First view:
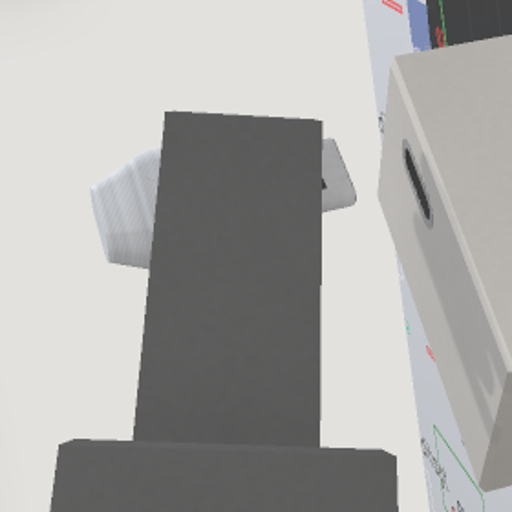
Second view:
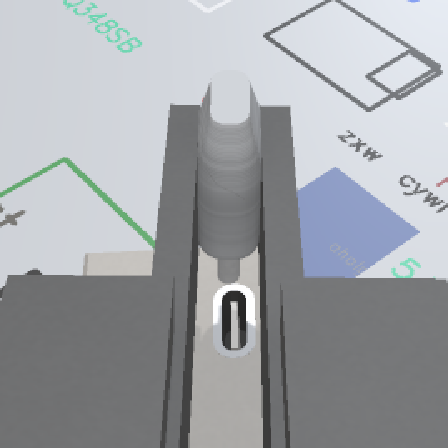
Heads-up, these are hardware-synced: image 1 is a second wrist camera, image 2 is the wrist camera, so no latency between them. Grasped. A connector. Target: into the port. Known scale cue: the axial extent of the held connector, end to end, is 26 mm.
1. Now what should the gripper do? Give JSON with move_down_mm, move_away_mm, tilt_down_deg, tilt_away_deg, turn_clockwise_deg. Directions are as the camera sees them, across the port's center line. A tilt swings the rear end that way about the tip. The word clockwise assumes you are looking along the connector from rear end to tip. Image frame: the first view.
{"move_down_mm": 2.8, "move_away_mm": -2.2, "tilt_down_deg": -1, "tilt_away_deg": 5, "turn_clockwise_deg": -1}
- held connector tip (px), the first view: (344, 170)
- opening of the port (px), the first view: (417, 183)
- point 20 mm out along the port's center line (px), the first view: (227, 222)
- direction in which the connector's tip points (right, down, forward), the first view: [0.93, -0.17, 0.31]
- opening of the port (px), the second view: (234, 320)
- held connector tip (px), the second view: (228, 256)
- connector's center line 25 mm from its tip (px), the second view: (229, 100)
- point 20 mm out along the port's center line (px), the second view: (224, 196)
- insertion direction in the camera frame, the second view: [0.05, 0.82, 0.57]
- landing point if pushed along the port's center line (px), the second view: (231, 296)
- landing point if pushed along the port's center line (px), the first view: (407, 158)
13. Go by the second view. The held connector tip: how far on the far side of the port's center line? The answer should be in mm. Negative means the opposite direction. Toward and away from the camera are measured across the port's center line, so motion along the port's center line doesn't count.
3.5
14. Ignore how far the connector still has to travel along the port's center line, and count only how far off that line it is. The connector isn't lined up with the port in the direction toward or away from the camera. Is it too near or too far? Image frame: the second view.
Too far
